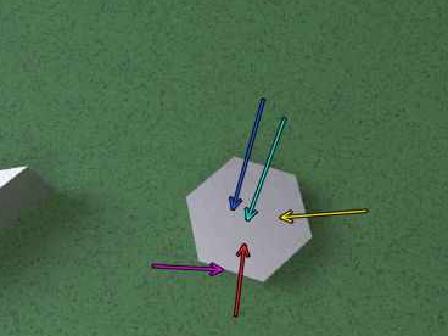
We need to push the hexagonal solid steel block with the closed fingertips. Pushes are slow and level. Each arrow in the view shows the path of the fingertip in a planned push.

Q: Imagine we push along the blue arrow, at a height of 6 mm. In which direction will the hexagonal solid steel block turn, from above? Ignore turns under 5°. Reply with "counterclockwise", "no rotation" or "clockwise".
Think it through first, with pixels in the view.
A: The push goes from [263, 99] to [232, 208].
In the view, it goes mostly down.
The center of mass is at [247, 220].
The push's line passes left of the center of mass.
Pushing down, left of the center of mass, turns it counterclockwise.
Answer: counterclockwise
